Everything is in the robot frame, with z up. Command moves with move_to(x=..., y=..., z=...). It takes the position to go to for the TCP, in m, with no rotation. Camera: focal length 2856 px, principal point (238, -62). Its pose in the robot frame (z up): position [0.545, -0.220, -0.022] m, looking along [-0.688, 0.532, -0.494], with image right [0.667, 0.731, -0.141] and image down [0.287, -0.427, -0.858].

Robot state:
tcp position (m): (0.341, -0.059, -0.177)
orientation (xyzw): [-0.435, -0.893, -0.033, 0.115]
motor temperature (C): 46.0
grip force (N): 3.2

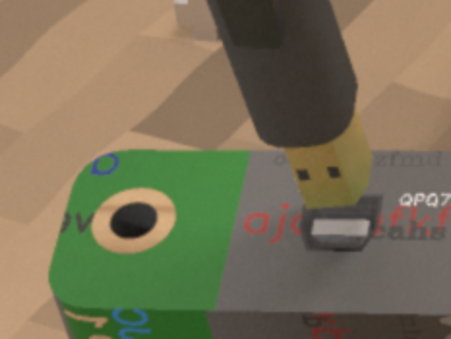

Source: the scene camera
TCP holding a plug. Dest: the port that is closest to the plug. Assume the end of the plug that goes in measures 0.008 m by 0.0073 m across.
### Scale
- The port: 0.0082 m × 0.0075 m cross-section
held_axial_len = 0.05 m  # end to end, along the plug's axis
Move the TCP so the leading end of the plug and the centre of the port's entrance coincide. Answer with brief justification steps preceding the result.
Now at (0.341, -0.059, -0.177)
Move by (-0.001, 0.000, -0.006)
x: 0.341 - 0.001 = 0.340
y: -0.059 + 0.000 = -0.059
z: -0.177 - 0.006 = -0.183
=> move_to(x=0.340, y=-0.059, z=-0.183)
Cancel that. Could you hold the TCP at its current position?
move_to(x=0.341, y=-0.059, z=-0.177)
